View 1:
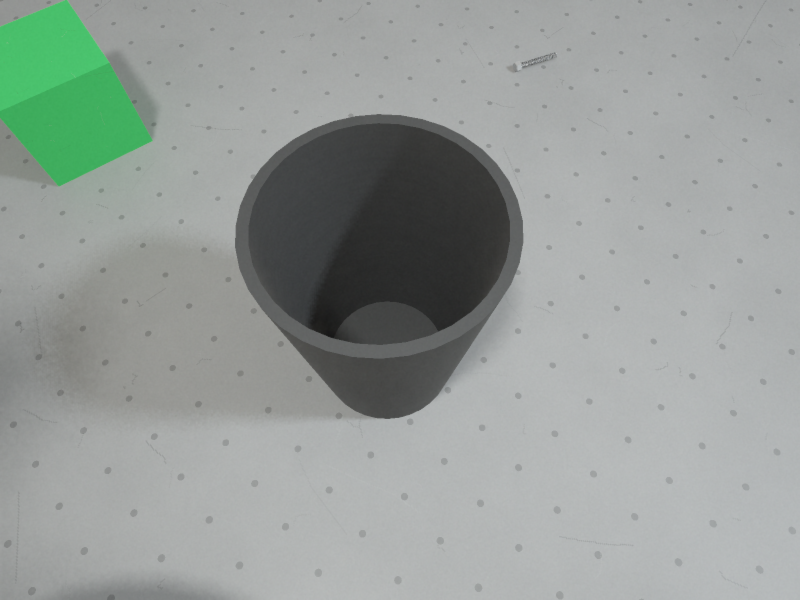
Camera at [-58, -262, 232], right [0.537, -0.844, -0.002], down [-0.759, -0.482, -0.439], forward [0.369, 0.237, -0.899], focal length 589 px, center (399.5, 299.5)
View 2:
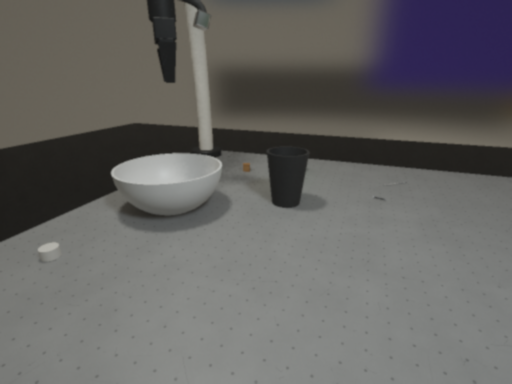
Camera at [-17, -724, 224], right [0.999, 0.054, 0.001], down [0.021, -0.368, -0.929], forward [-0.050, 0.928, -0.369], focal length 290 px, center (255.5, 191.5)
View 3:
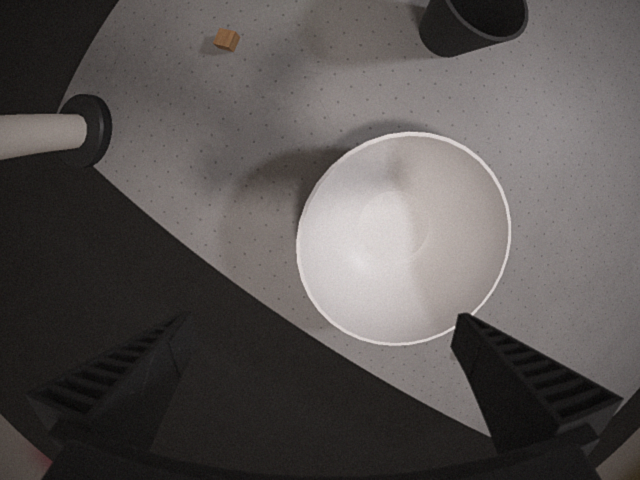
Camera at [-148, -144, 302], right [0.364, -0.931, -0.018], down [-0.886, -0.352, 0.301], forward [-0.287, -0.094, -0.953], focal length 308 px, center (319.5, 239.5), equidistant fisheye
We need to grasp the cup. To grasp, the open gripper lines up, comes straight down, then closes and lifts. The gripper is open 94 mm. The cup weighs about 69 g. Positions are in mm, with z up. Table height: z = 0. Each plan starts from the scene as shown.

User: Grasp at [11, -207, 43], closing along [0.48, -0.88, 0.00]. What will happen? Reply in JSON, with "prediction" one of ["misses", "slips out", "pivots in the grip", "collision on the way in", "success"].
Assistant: {"prediction": "success"}

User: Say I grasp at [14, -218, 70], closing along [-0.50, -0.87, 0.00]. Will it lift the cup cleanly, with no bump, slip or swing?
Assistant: Yes

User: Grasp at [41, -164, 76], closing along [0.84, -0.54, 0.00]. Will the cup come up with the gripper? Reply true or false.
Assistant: false

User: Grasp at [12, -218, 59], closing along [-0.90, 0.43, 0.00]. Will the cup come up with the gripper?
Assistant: Yes.

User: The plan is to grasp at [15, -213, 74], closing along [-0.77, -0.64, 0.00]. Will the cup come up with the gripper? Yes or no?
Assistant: Yes

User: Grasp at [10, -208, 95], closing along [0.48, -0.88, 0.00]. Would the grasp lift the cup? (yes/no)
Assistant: yes
